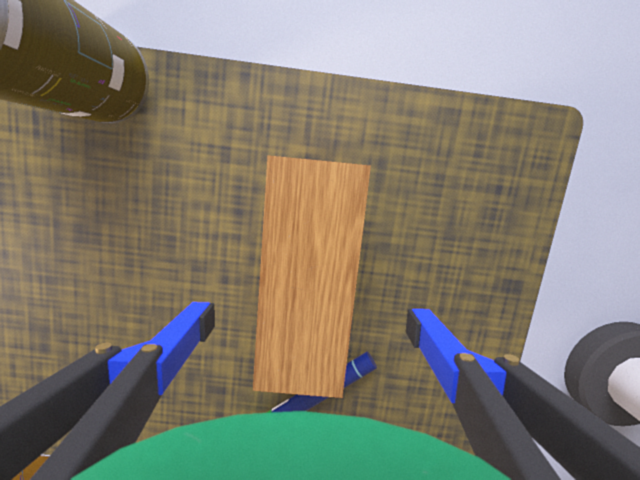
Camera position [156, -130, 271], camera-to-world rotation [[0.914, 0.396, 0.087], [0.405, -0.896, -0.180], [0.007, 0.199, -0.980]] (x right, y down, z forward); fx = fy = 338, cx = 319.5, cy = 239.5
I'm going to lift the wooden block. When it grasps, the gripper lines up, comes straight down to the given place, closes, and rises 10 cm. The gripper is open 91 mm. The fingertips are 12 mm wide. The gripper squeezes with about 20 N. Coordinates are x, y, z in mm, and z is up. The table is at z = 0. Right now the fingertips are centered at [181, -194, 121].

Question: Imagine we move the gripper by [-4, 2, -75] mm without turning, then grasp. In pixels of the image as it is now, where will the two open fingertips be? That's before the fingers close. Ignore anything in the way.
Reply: [242, 264] and [374, 269]

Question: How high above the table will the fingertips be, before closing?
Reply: 46 mm

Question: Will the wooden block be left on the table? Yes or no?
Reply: No
